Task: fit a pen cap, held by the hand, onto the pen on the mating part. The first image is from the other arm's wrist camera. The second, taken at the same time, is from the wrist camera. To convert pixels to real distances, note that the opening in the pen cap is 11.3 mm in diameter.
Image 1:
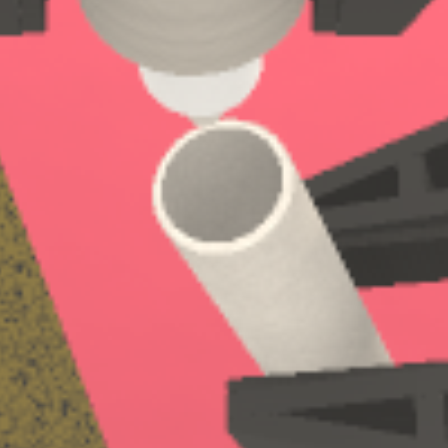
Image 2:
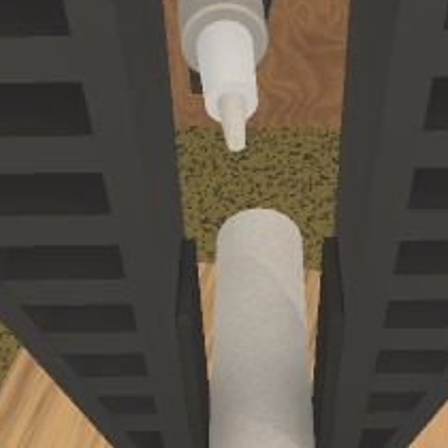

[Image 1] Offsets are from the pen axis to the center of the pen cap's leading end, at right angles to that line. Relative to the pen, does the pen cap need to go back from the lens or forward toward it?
Forward toward the lens, 1.6 mm.
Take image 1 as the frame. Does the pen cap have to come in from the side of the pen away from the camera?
Yes
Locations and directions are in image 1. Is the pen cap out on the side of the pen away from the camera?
Yes
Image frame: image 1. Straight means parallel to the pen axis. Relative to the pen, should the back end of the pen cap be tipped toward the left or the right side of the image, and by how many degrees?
Toward the left side, 12.9 degrees
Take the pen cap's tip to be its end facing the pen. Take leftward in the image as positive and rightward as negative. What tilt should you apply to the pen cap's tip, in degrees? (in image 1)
-12.9°
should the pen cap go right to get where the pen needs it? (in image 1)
no
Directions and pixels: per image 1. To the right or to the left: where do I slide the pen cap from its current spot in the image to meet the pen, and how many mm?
To the left, 0.9 mm
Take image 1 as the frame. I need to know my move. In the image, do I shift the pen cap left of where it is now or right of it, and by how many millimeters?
Left of it, 0.9 mm
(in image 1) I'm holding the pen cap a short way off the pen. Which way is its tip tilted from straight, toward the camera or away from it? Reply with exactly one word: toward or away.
away
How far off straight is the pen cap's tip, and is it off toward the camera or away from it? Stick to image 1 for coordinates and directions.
6.2°, away from the camera
